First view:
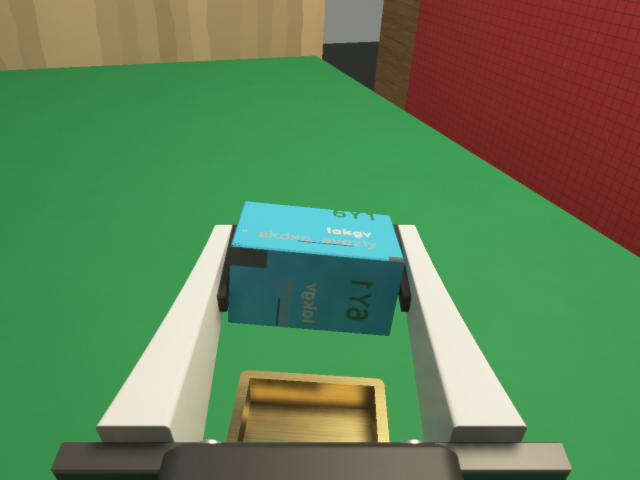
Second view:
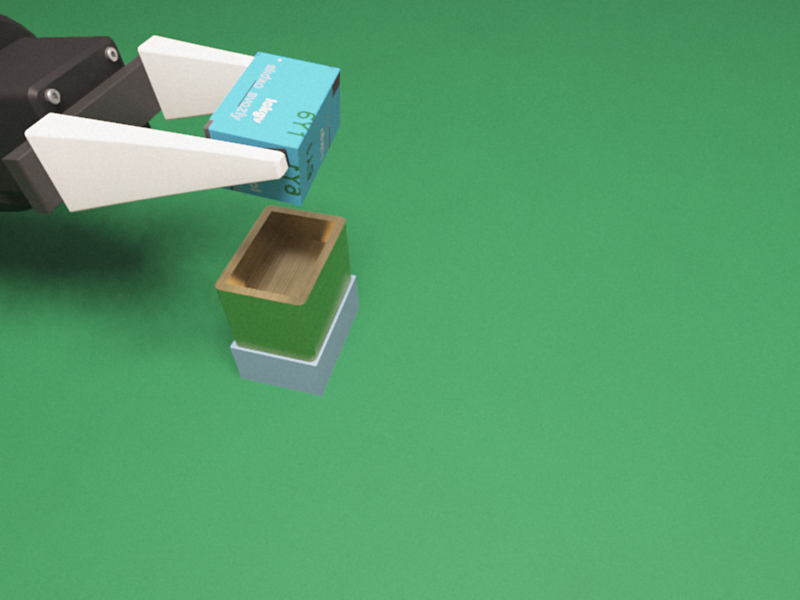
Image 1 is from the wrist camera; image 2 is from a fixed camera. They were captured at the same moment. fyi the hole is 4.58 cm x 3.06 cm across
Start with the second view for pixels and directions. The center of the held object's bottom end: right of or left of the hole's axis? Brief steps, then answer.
Bottom at (281, 155), hole at (283, 251)
Gap along the axis ≈ 45.9 mm
Pushed straight in, it lands at (299, 249)
Its miss has a component of 15.5 px right
Scale that way ≈ 2.44 px/mm
Offset = 15.5 / 2.44 = 6.4 mm
=> Right
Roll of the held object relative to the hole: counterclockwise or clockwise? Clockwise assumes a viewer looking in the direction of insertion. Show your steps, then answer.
Across its bottom, its midline runs from (241, 146) to (321, 164)
Matched to the hole, that would run from (242, 145) to (321, 165)
So it's rolled about 2° counterclockwise
=> Counterclockwise
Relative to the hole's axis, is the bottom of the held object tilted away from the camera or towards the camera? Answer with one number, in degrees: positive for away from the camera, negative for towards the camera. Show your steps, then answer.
If it were straight, the held object would be seen about 57° from end-on
It's seen about 51° from end-on
Its back end leans 57 - 51 = 6° towards the camera, so its bottom points away from the camera
=> 6
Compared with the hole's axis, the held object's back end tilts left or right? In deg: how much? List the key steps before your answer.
Bottom at (281, 155)
20 mm back along its center line: (277, 107)
If it were straight, that would be at (271, 104)
The difference has a component of 4.4 px right
At about 3.06 px/mm, that's 4.4 / 3.06 = 1.4 mm
Its back end leans asin(1.4 / 20) = 4° that way, so its bottom points left
=> Right, 4°
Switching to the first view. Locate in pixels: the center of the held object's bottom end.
(309, 300)
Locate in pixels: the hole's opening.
(309, 416)
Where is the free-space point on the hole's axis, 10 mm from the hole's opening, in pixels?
(311, 396)
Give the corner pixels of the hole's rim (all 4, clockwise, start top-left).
(249, 377), (374, 386), (379, 460), (235, 451)
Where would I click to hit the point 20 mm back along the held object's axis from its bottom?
(316, 242)
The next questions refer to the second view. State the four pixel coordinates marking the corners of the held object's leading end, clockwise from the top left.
(264, 111), (339, 127), (301, 206), (215, 187)
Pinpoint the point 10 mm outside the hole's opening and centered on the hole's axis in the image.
(279, 233)
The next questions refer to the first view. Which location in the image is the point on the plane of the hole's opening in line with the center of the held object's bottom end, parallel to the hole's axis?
(303, 402)
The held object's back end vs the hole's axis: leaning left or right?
Right
